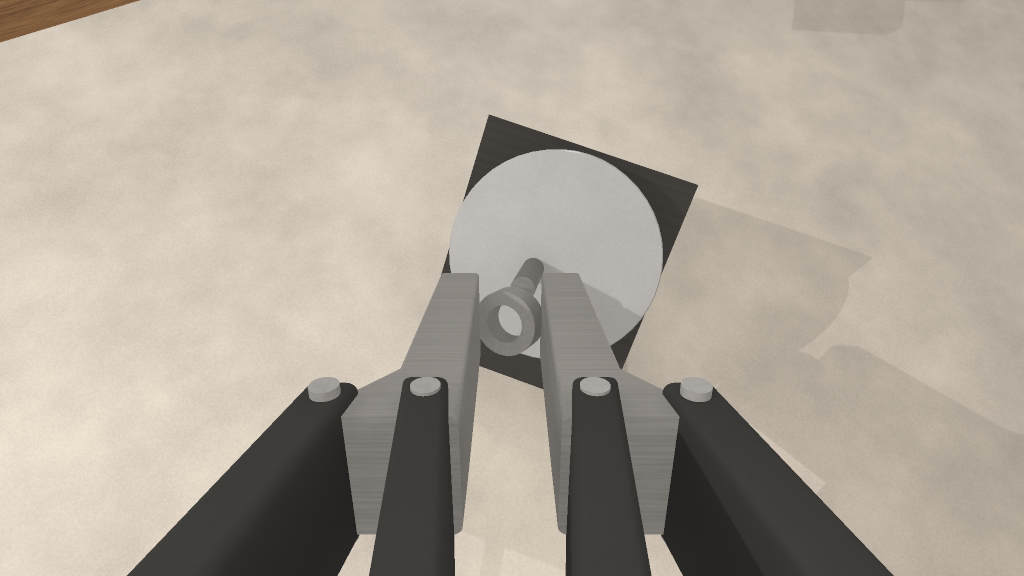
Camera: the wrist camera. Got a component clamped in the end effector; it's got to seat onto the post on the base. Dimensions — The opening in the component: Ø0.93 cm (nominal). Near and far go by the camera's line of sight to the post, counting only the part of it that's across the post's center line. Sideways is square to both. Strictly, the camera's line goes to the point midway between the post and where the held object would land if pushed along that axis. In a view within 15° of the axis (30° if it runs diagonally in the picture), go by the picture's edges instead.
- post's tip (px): [522, 289]
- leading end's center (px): [515, 317]
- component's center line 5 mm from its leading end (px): [506, 322]
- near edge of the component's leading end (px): [527, 290]
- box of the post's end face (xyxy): [510, 276, 535, 301]
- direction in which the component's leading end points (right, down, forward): [0.44, -0.21, 0.88]
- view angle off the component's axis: 30°
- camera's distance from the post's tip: 15.0 cm
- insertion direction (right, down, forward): [0.15, -0.24, 0.96]
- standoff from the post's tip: 10.8 mm
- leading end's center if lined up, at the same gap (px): [517, 299]
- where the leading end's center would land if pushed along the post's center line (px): [520, 306]
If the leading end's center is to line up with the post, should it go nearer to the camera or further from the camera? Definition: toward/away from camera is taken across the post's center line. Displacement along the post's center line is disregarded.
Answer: nearer
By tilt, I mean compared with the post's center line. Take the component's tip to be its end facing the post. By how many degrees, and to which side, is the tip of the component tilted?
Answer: 16° to the right
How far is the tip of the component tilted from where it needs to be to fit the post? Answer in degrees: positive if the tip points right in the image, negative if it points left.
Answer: +16°
